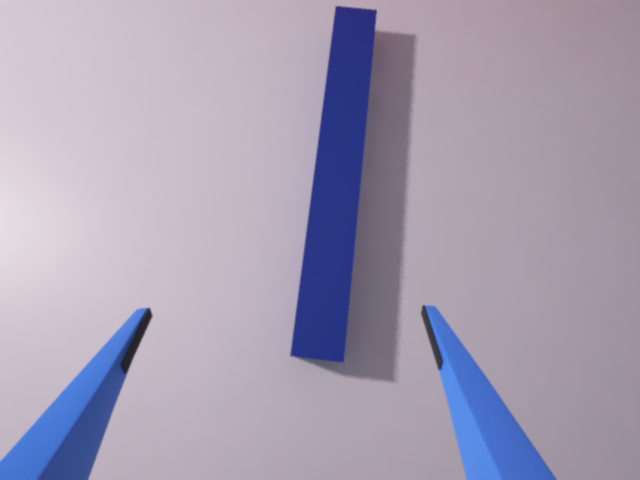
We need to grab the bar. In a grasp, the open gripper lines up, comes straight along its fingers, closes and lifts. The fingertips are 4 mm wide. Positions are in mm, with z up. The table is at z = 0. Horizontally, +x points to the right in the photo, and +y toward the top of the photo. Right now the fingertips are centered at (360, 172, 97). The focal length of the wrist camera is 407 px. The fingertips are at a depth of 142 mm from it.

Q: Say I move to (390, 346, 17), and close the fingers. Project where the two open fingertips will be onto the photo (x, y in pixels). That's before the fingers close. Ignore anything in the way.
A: (274, 57) and (418, 56)

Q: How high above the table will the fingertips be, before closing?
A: 17 mm

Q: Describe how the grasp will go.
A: It's held firmly, and lifts cleanly.

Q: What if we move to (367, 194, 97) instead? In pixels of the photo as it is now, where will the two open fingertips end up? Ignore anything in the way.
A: (177, 250) and (436, 248)

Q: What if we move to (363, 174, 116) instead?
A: (139, 297) and (446, 295)
